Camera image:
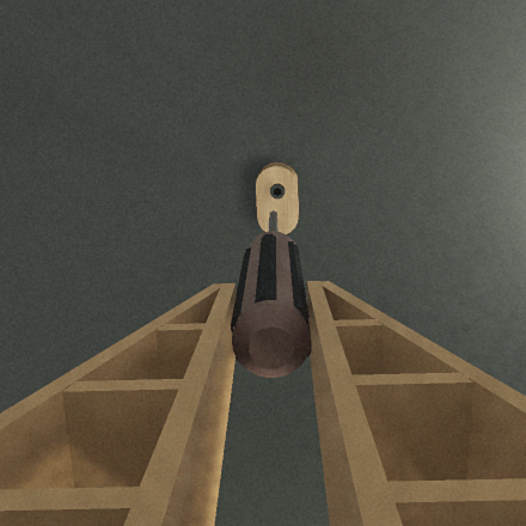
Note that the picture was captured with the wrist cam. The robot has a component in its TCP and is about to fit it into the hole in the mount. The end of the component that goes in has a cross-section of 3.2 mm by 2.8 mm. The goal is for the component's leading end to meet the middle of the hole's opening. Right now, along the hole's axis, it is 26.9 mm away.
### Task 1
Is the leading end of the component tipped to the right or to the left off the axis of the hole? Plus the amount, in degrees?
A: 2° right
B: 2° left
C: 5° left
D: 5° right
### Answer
B
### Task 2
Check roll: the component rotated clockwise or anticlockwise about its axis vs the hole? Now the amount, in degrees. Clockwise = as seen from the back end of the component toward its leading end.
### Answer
Hard to tell from this view: probably between 10° clockwise and 26° anticlockwise. I'd look again from closer, or from another side.
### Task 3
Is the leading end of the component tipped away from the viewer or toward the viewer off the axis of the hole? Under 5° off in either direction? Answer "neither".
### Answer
away
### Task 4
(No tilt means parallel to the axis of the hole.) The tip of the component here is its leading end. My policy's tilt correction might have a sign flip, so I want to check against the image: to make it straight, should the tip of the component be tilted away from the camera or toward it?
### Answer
The tip should be tilted toward the camera.
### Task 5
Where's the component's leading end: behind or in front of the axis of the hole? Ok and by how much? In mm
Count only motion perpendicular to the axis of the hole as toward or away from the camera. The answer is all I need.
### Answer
behind, 0.1 mm
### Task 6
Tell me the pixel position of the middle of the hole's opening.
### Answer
[277, 191]
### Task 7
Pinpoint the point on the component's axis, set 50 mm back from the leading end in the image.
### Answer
[272, 245]
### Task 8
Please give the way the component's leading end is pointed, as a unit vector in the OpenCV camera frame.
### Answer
[0.00, -0.28, 0.96]
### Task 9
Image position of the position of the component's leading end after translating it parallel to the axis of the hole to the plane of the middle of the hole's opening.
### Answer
[277, 192]
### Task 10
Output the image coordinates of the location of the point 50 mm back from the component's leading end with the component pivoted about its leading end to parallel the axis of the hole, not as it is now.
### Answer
[262, 272]
